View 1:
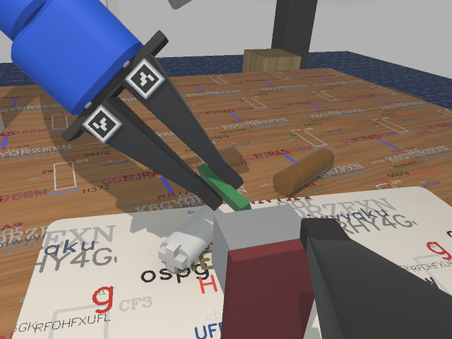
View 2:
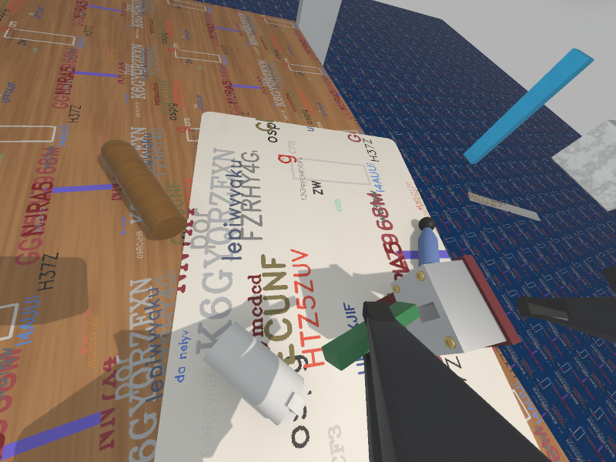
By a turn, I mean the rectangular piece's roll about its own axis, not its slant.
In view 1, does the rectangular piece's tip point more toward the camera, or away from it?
Toward
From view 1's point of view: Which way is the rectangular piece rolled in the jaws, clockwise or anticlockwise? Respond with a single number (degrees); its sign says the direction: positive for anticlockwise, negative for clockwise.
-22
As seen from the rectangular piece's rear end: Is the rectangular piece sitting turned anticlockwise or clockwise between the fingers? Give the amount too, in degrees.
22 degrees anticlockwise
